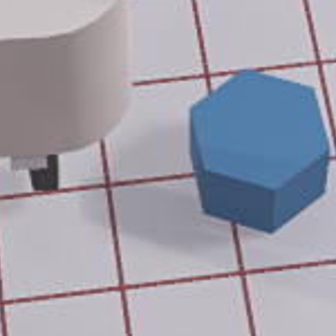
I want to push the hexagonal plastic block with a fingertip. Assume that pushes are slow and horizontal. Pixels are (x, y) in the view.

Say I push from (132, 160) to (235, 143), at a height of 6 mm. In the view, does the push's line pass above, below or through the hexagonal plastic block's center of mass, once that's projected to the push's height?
Above it

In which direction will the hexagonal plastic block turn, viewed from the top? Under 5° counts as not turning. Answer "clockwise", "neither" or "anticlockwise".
clockwise
